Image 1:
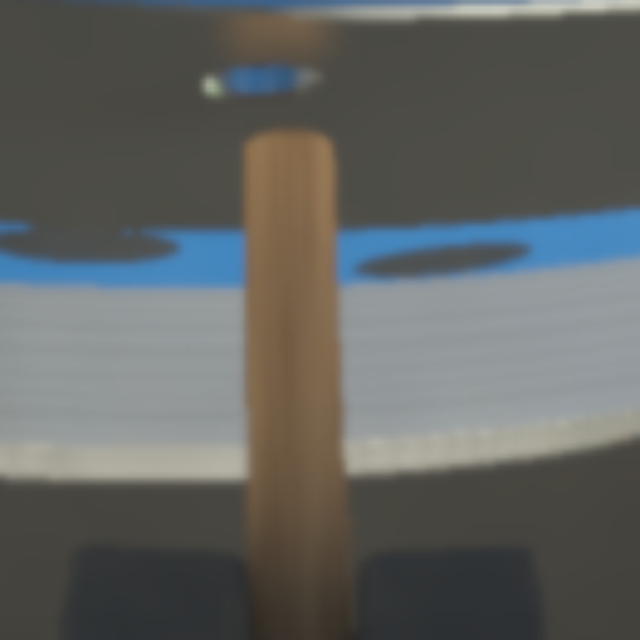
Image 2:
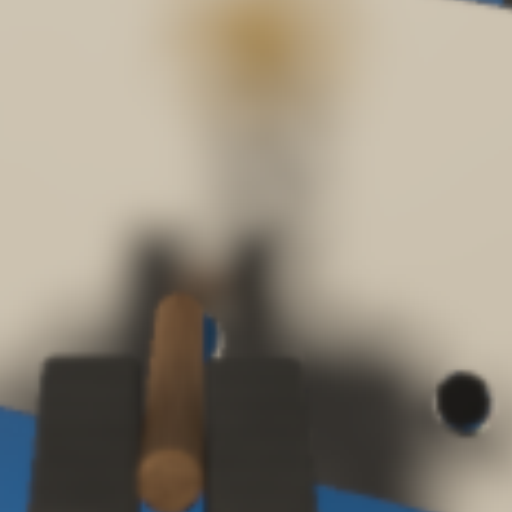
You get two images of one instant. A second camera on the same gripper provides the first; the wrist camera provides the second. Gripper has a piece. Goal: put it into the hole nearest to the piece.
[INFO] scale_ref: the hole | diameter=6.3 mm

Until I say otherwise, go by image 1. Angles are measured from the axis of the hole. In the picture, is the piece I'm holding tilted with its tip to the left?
No
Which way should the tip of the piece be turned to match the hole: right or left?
Left
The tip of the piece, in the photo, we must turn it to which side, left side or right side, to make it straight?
left
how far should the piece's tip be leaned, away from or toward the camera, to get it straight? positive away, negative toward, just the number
-5.3°
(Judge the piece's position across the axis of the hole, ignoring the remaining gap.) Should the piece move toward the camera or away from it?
toward
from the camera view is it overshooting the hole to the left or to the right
to the right
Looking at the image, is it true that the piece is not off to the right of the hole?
No
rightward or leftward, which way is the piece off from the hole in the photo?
rightward
